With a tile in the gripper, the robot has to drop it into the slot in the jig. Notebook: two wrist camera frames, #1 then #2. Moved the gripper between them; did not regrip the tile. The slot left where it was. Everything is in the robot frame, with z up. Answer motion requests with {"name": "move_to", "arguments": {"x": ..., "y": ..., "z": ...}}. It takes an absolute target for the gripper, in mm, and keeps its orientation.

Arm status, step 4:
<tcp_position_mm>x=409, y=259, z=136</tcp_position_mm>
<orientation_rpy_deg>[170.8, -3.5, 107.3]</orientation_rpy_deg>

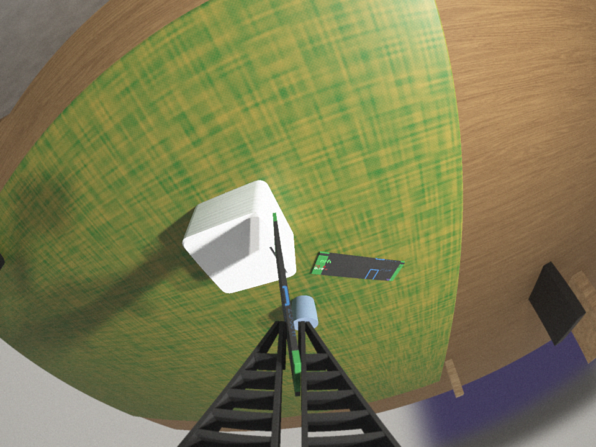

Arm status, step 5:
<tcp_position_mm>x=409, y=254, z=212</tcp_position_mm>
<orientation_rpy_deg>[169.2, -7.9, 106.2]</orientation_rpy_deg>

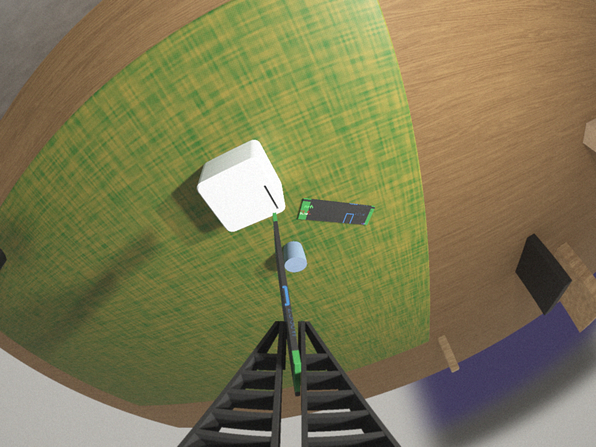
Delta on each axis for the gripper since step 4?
x=0, y=-5, z=76
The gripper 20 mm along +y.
{"name": "move_to", "arguments": {"x": 409, "y": 274, "z": 212}}
